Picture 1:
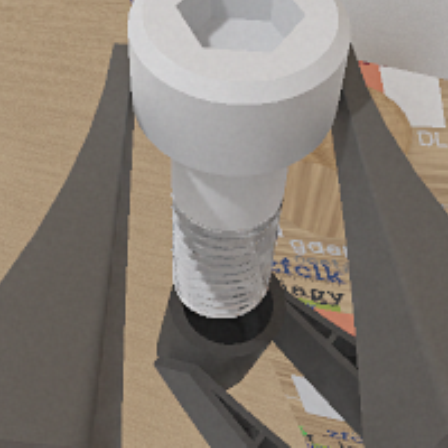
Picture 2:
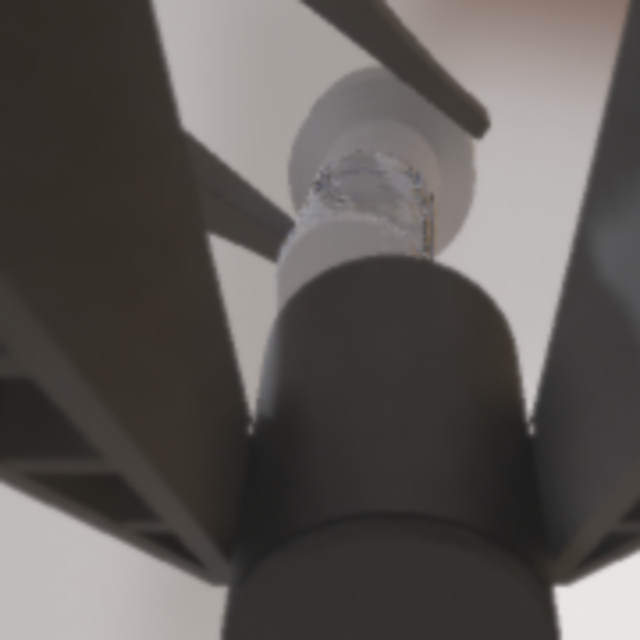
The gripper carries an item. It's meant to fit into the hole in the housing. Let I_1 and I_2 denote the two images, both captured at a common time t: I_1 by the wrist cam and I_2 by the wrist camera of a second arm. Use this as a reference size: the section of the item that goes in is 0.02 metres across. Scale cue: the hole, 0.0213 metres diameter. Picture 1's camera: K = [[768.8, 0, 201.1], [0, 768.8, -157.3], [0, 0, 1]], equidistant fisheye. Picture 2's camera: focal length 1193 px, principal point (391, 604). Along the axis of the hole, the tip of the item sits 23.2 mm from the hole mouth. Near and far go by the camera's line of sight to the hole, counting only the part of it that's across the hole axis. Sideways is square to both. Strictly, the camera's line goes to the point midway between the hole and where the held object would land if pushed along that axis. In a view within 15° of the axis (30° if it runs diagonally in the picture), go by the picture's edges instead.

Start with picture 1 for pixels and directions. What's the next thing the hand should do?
Tilt the item's rear end 8.3 deg right and 5.5 deg to the near side, pivoting on its tip. Shift the item 3.6 mm right and 4.3 mm to the far side. Then guide it straight in.
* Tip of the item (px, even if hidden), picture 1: (220, 279)
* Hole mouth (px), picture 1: (228, 303)
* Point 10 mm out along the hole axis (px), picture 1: (234, 289)
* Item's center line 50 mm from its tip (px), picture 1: (232, 131)
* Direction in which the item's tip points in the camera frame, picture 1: [-0.02, 0.87, 0.48]
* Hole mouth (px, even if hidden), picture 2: (391, 374)
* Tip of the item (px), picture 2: (350, 293)
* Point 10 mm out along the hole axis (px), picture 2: (391, 328)
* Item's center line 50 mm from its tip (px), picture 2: (377, 194)
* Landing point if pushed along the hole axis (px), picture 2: (345, 394)
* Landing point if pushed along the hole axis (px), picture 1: (207, 312)
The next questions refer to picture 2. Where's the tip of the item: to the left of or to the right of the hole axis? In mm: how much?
Left, 4.9 mm
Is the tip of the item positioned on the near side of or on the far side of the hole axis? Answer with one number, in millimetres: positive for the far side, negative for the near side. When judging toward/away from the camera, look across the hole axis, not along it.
2.7
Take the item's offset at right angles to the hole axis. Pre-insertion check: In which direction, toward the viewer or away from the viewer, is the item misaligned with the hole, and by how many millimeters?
Away from the viewer, 2.7 mm
